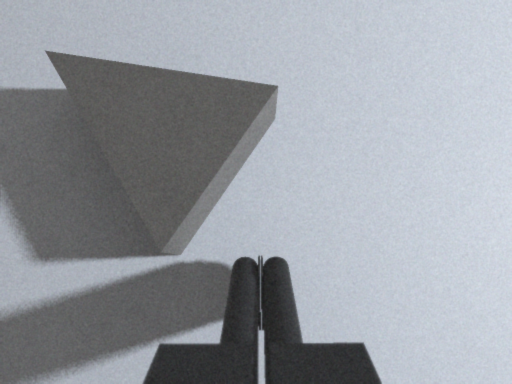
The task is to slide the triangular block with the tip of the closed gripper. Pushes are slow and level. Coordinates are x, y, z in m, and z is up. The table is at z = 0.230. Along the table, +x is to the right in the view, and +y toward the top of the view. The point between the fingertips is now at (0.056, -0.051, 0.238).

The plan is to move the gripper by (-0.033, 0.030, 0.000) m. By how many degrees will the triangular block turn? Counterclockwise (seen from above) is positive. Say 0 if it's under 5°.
-22
